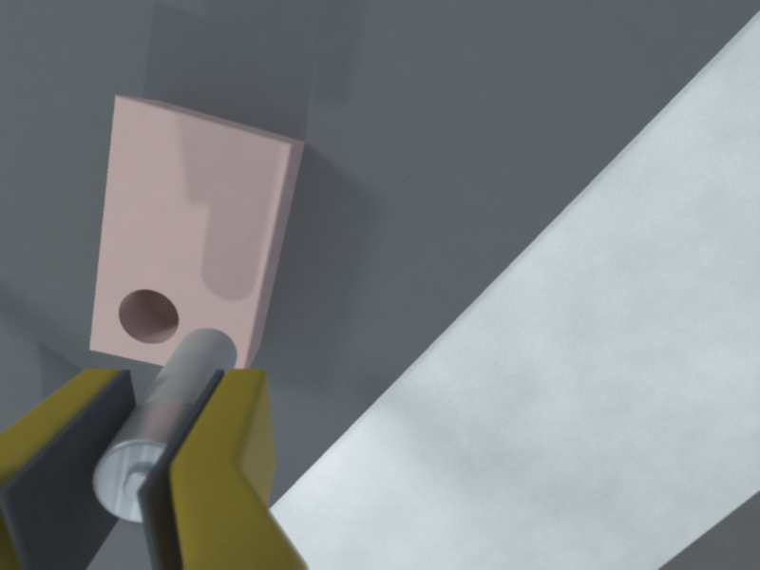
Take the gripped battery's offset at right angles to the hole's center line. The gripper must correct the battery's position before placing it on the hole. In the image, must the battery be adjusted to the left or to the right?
To the left
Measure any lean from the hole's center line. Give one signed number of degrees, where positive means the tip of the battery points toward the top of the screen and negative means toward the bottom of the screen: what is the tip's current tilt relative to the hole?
-4
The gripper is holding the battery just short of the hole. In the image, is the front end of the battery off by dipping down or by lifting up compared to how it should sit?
down
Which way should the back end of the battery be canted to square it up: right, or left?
It should be canted left.
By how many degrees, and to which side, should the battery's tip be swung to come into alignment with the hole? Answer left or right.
7 degrees, right
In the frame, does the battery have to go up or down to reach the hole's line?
It has to go up in the frame.
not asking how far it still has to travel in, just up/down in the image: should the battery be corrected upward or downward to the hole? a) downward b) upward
b
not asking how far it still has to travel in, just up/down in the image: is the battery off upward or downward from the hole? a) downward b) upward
a
